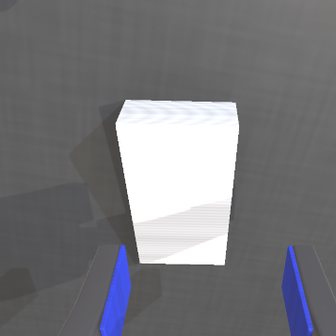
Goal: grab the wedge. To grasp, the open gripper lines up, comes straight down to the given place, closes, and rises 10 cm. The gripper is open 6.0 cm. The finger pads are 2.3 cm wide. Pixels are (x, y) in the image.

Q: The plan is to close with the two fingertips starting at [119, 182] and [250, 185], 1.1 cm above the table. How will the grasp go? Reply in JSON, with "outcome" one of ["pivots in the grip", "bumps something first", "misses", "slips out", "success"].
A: {"outcome": "success"}
